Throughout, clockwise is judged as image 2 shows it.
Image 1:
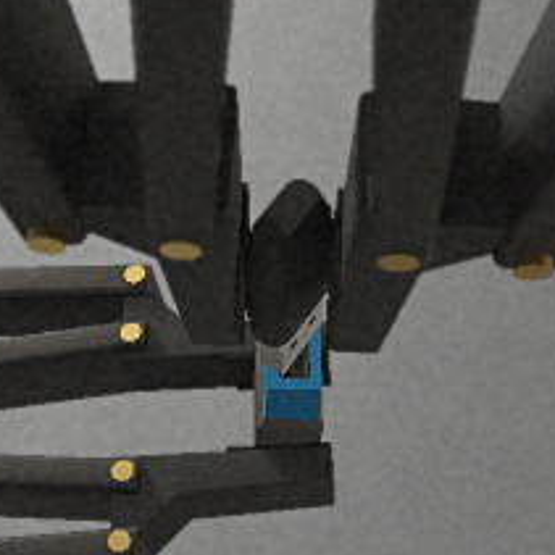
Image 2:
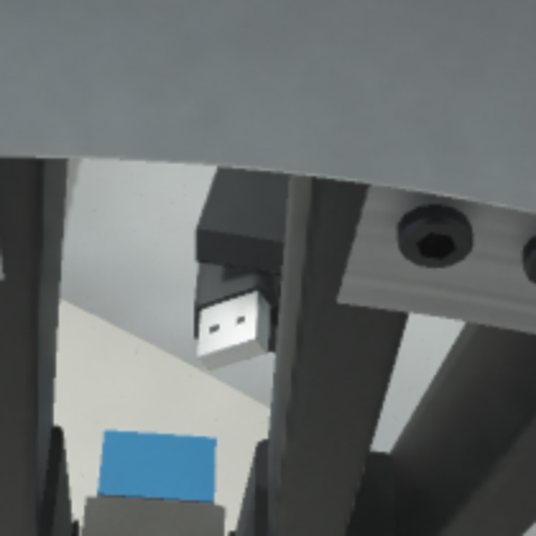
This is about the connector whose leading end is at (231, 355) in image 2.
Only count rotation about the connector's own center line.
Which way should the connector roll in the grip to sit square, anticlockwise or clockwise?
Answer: Clockwise
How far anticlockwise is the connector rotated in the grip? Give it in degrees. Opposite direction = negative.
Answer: 32
